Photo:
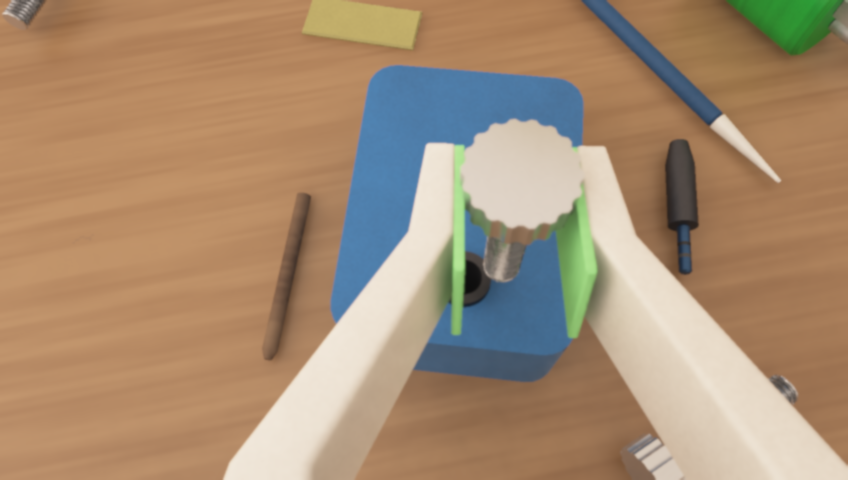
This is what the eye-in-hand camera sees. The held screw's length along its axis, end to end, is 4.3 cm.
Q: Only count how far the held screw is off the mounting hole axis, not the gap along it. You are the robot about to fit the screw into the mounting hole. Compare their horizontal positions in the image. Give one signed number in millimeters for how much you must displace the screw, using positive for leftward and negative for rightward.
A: +8 mm
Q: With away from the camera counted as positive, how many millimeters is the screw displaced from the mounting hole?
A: 2 mm
